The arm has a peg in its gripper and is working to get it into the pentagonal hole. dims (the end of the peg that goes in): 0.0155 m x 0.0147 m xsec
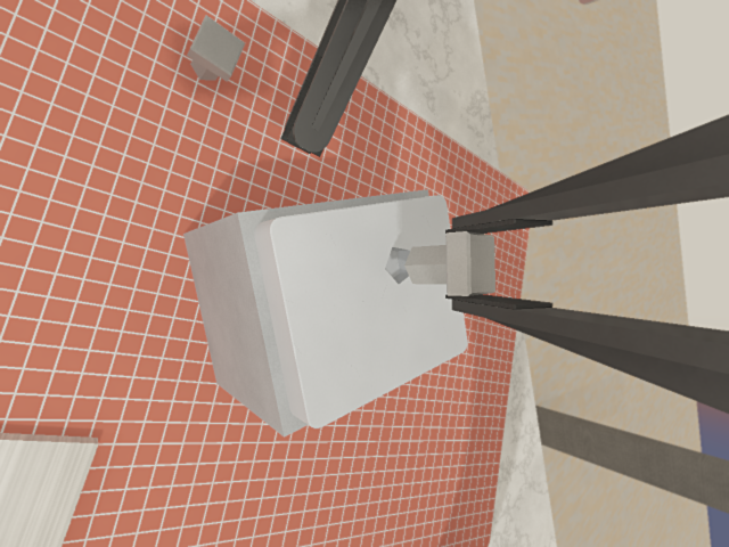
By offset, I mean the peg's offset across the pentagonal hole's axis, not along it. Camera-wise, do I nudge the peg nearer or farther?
farther
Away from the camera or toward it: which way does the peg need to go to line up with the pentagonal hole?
away
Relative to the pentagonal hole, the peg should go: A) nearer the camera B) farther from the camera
B
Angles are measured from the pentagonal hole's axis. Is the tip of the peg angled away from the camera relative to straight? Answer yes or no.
no
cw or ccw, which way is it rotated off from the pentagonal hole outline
cw
